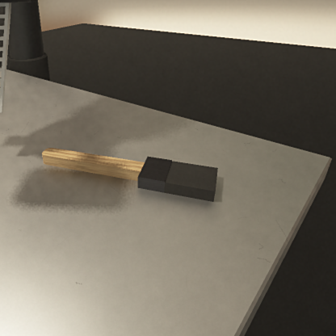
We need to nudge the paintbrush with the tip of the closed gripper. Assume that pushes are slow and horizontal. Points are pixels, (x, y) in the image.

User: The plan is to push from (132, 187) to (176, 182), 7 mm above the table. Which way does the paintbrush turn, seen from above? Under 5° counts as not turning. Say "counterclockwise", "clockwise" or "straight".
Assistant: counterclockwise

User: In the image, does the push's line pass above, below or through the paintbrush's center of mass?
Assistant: Below it

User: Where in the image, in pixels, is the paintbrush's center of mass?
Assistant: (138, 170)
